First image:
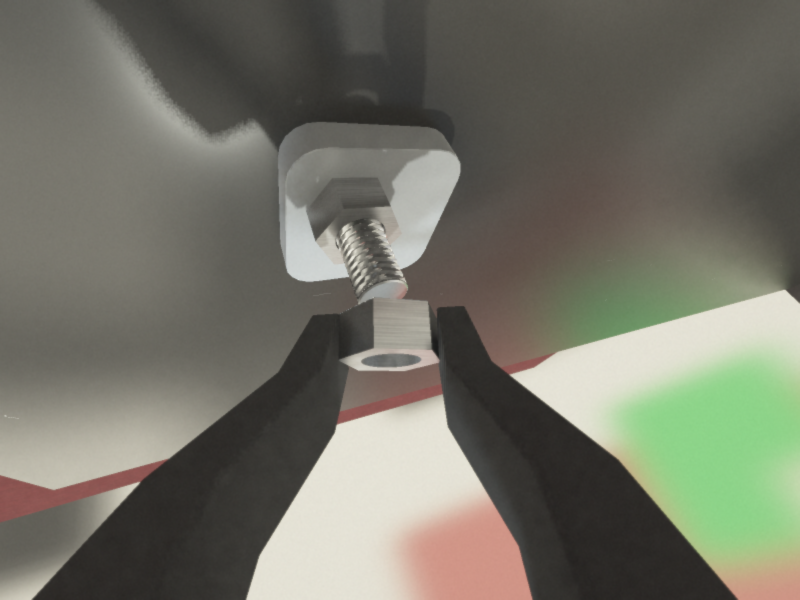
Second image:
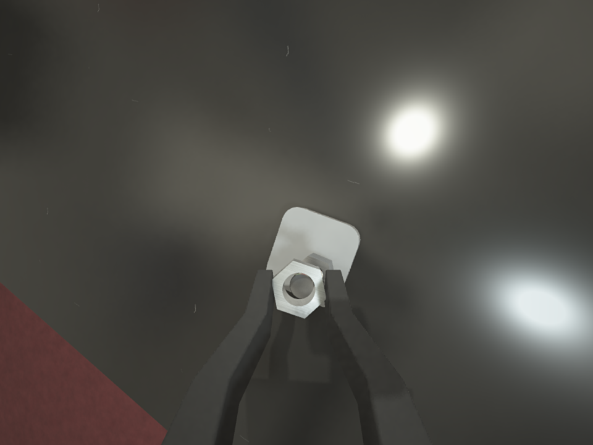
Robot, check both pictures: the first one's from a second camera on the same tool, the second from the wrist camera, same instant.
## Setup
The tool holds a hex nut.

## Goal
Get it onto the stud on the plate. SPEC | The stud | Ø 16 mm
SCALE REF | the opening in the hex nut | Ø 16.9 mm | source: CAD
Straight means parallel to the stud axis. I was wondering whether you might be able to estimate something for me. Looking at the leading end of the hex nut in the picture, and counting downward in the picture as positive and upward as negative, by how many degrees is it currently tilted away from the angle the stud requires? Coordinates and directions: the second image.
+5°
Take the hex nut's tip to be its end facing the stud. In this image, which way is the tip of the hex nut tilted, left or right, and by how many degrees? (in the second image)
Left, 18 degrees
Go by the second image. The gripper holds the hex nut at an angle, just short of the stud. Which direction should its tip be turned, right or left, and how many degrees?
Right, 18 degrees
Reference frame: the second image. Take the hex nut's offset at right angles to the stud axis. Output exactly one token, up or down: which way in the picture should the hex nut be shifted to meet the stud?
down
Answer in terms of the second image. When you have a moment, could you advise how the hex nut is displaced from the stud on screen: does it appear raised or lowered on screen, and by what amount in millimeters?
Raised, 3 mm
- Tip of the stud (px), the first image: [383, 296]
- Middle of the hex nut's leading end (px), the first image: [389, 315]
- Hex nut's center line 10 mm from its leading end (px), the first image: [390, 348]
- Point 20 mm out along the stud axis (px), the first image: [407, 358]
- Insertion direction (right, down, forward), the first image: [-0.34, -0.82, 0.45]
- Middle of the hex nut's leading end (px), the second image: [299, 284]
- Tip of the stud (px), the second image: [301, 286]
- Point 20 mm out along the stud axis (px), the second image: [289, 297]
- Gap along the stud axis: 5 mm
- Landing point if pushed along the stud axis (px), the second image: [301, 281]
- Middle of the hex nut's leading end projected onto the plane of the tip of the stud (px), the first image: [384, 301]
